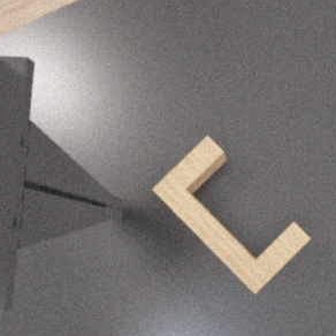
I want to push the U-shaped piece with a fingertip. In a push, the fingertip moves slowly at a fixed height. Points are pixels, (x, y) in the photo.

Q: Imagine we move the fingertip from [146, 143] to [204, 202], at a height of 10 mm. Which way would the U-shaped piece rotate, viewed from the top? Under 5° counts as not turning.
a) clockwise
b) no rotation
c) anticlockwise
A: b
